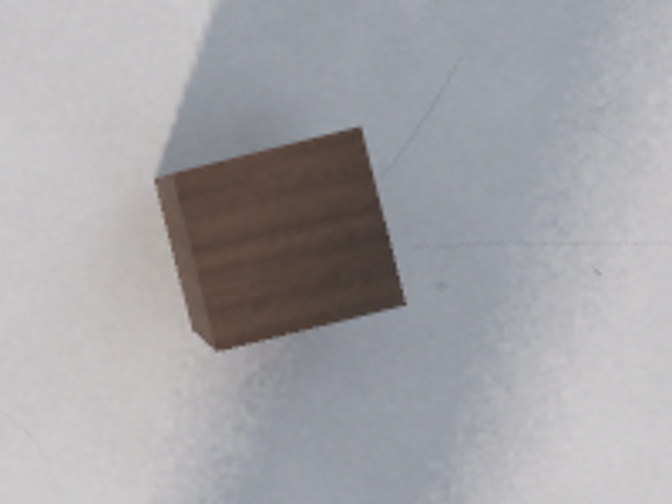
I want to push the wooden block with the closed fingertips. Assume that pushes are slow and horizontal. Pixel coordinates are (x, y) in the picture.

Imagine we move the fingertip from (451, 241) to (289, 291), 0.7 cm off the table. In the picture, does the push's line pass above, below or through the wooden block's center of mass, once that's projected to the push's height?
Below it

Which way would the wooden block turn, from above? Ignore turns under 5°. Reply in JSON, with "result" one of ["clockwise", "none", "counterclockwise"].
{"result": "clockwise"}
